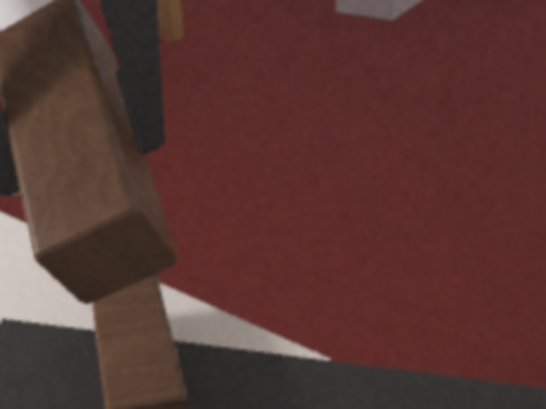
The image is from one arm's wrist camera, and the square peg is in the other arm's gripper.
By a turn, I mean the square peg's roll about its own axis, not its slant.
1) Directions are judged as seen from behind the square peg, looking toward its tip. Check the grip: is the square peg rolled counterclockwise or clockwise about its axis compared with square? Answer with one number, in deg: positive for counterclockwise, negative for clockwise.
-13.6

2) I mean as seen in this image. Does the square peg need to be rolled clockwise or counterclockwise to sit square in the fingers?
clockwise

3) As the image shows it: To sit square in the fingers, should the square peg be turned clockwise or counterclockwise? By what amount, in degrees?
13.6 deg clockwise
